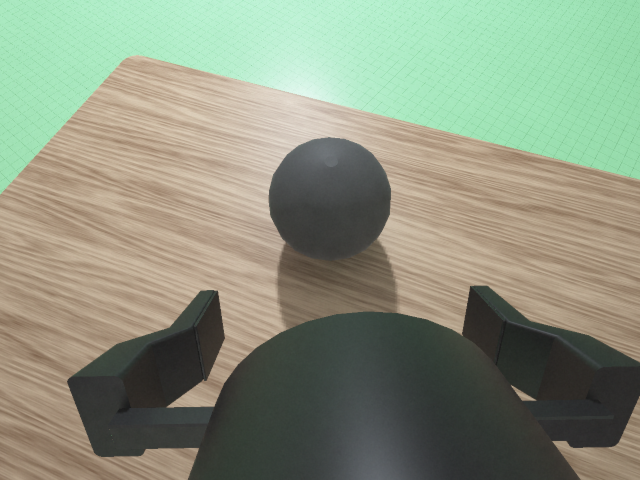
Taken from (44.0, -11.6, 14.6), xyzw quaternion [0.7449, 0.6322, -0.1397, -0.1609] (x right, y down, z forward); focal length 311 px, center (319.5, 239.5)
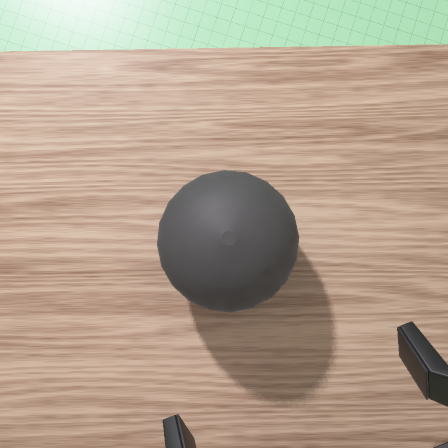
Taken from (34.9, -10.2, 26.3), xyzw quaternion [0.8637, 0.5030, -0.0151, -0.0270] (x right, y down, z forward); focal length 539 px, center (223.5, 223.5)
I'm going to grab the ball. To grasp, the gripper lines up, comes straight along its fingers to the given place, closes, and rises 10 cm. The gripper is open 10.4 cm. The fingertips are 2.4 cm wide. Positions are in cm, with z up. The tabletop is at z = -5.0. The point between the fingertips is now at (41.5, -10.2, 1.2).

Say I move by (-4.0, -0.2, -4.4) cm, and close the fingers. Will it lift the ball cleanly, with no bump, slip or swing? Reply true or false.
false

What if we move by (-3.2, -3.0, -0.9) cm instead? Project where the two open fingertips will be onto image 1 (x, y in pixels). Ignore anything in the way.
(162, 263) and (376, 259)

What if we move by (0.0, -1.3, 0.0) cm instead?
(191, 319) and (436, 315)

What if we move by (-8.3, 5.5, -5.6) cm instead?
(319, 202) and (465, 199)

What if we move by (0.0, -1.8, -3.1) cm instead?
(204, 332) and (407, 328)

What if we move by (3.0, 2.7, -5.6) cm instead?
(301, 380) and (488, 376)

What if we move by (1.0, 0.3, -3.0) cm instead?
(245, 344) and (453, 341)

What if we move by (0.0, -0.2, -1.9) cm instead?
(228, 323) and (445, 319)
